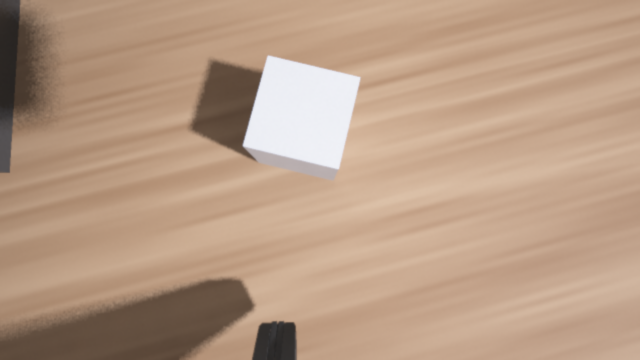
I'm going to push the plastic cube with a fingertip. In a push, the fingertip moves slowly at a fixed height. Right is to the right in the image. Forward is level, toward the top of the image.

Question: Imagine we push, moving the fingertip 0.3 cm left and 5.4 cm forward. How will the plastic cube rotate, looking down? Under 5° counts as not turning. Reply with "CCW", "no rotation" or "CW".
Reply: CW

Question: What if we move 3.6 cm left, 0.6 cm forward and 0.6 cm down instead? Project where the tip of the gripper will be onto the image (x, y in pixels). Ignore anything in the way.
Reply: (157, 303)

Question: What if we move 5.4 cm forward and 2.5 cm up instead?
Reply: (270, 109)

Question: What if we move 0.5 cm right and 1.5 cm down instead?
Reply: (298, 315)
